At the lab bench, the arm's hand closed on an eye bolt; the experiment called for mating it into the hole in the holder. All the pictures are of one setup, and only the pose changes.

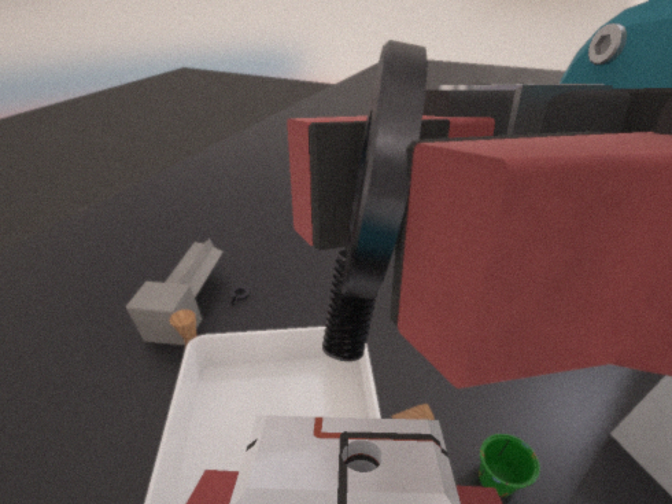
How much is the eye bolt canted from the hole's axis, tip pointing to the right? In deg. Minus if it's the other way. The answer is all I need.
-8.7

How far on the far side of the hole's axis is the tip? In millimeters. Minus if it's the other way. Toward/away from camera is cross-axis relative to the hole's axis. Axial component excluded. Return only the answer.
1.5

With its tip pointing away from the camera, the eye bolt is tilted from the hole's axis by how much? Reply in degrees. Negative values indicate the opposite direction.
-5.9
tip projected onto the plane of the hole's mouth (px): [341, 445]

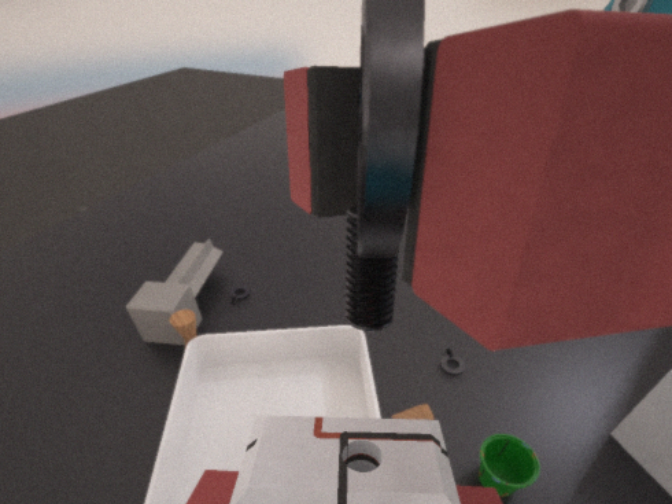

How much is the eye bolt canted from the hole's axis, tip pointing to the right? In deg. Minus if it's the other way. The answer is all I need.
0.2

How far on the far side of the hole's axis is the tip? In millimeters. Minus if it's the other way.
0.0

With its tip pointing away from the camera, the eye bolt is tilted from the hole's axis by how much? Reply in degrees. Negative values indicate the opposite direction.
-0.4
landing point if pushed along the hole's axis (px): [361, 455]

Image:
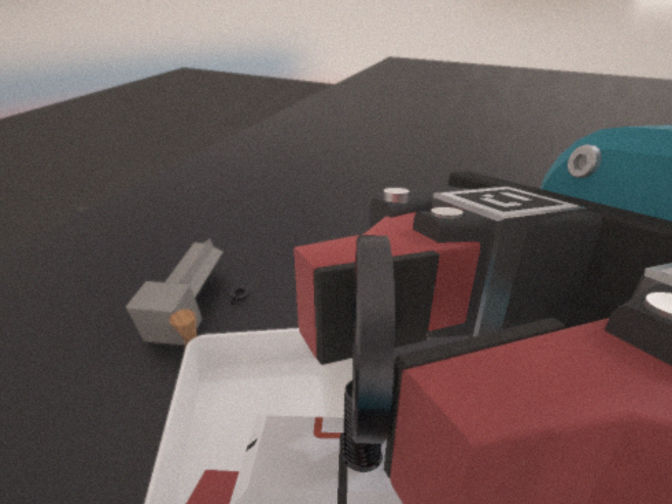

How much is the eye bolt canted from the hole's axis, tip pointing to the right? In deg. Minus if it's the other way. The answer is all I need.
0.0

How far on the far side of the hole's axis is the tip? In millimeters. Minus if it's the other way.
0.0

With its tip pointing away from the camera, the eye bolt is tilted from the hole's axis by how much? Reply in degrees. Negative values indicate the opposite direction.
0.1
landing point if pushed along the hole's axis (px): [361, 455]

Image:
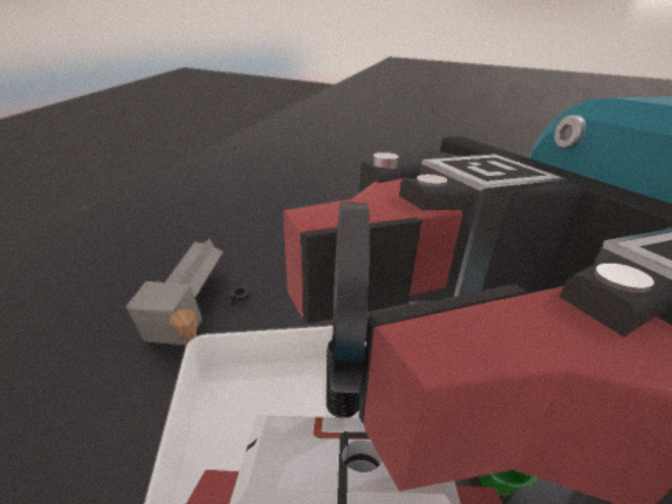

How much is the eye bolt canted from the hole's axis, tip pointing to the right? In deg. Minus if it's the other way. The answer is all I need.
-1.9

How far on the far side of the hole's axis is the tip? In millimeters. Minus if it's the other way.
6.9

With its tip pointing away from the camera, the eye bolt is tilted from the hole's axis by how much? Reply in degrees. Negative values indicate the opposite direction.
5.3
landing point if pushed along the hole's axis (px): [342, 416]

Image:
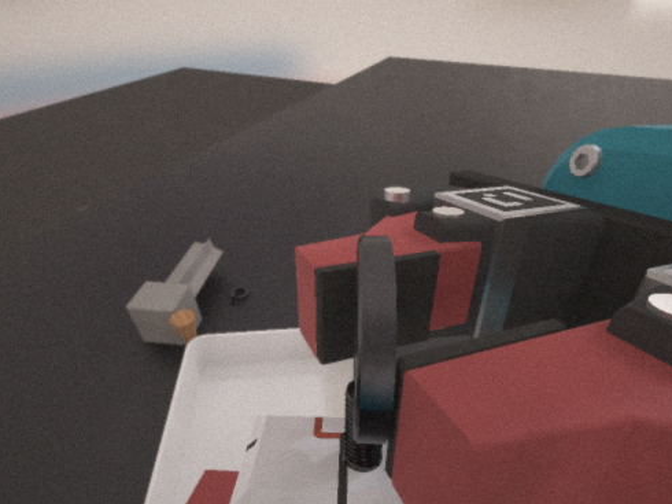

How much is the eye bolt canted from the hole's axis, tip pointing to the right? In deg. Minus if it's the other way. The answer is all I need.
-0.1

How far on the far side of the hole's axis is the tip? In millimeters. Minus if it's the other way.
0.0

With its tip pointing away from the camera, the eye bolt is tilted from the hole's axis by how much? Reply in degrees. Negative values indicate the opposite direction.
0.2
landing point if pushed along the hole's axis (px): [362, 455]

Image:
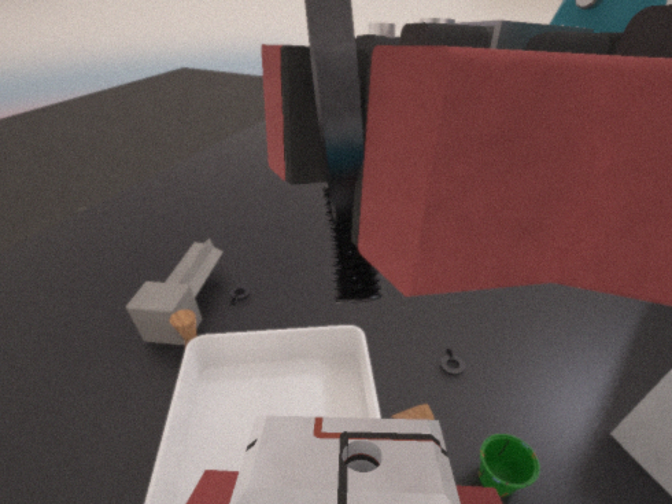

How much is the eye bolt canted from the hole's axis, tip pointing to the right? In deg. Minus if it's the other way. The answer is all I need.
8.1

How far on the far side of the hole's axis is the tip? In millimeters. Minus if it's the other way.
0.7

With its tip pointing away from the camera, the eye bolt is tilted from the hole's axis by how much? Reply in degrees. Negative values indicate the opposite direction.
-18.3
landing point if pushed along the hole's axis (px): [353, 450]

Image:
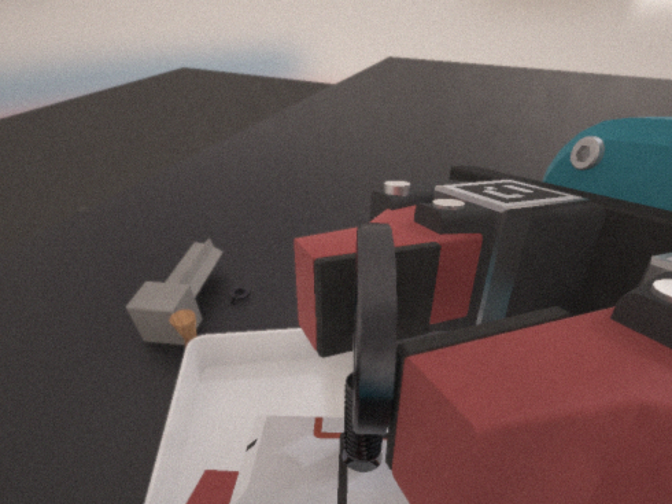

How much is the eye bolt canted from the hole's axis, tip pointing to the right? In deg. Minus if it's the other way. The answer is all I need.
0.0

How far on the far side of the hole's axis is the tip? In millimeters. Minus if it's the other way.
0.0

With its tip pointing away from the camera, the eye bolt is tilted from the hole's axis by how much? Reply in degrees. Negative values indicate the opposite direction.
0.0
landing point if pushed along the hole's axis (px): [362, 455]

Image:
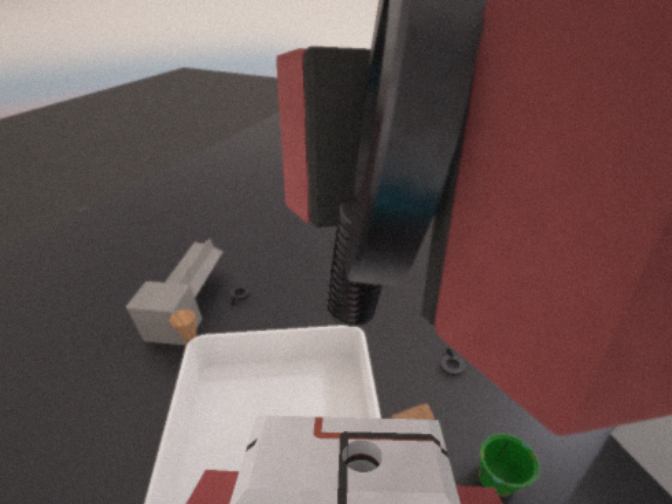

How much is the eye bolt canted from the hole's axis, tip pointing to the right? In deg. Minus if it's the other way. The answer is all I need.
-8.0

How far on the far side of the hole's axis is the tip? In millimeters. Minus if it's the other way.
-1.0

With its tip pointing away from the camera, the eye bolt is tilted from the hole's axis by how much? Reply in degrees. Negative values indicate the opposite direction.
18.4
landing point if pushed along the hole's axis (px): [346, 460]
